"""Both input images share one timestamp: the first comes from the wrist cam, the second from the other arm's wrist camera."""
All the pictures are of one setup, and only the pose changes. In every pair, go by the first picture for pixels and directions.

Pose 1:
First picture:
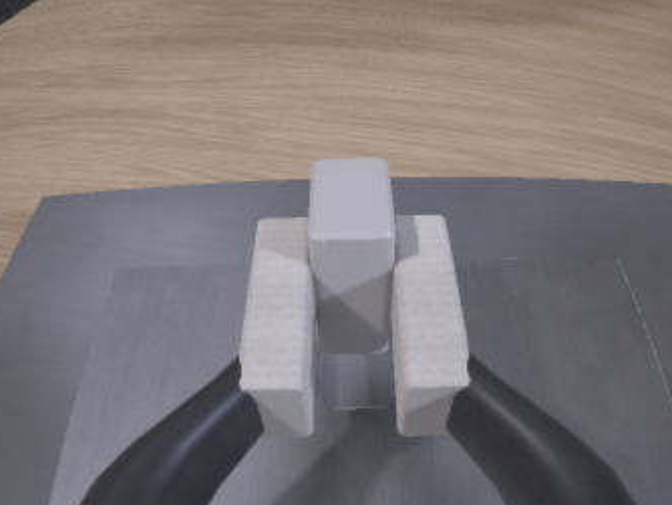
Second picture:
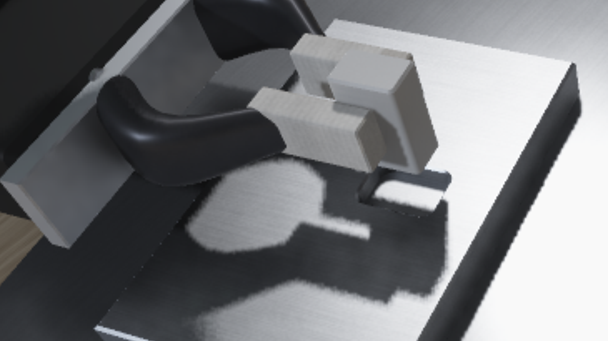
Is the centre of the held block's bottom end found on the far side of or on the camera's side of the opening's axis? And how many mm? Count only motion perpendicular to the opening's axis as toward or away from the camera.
1.3 mm to the far side

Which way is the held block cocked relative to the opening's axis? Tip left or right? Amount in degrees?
0°

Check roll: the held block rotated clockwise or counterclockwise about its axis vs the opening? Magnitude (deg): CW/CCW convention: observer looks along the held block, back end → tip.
0°

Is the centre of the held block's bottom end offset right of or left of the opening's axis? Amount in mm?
1.3 mm left

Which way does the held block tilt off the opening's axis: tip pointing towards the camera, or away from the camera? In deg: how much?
0°

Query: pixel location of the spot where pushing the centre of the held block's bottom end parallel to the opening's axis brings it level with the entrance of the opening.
(354, 350)

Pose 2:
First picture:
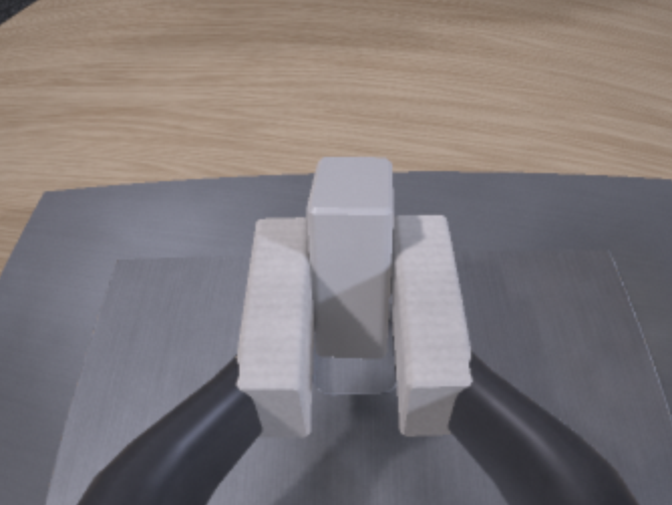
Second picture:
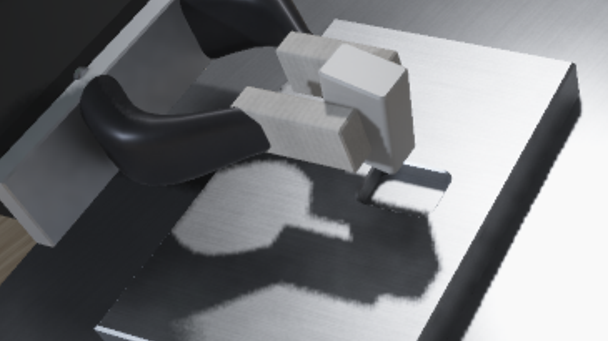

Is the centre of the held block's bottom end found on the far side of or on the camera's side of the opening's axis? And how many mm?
4.8 mm to the camera's side

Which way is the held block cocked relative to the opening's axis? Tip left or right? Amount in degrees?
1° left

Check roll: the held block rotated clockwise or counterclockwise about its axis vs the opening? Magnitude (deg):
4° clockwise

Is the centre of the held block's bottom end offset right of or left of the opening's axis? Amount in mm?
0.3 mm left

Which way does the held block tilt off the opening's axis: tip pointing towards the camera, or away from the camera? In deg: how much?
11° towards

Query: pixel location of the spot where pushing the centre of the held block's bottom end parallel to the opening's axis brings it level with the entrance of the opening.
(354, 364)

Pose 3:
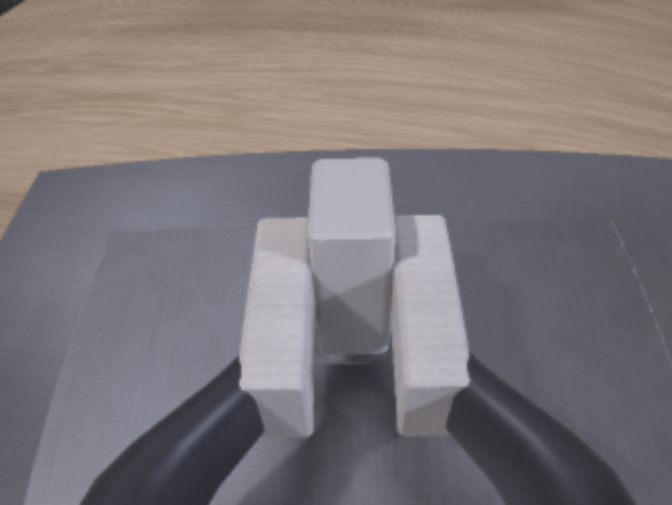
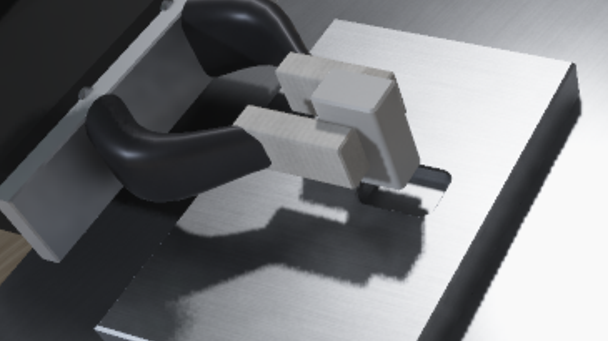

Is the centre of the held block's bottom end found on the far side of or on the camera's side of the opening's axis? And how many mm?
4.6 mm to the camera's side

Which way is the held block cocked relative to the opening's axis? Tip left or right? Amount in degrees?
0°

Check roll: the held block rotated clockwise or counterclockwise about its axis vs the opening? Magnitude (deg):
0°

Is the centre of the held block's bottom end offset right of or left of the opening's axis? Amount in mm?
0.0 mm

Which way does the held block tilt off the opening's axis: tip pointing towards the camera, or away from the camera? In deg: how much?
0°

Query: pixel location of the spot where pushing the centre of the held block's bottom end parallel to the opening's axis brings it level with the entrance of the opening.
(353, 331)

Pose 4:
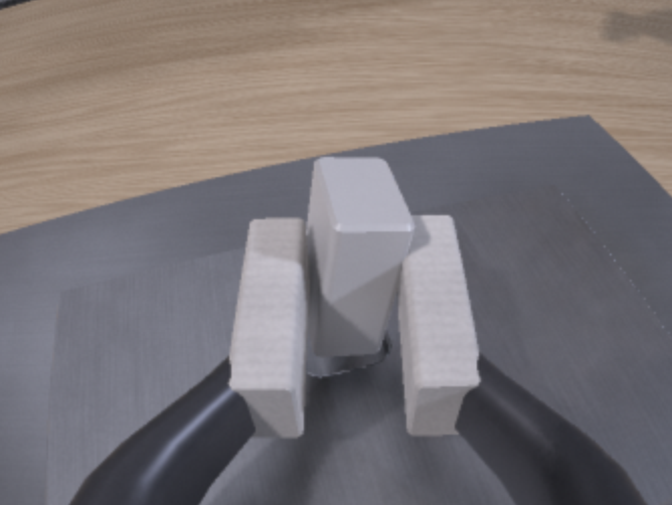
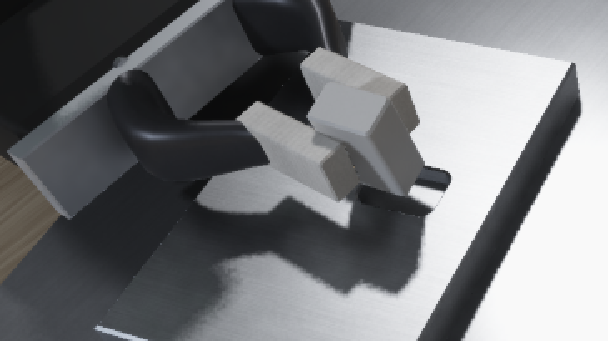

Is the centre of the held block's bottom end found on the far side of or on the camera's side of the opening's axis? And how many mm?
3.3 mm to the camera's side

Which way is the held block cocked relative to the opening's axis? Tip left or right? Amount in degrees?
11° left

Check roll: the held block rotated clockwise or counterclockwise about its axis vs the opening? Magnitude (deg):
4° clockwise

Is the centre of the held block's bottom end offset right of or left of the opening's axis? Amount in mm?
0.6 mm right

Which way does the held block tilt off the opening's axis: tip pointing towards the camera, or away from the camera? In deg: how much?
2° towards

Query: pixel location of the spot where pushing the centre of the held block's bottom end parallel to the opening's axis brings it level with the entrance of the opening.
(339, 334)
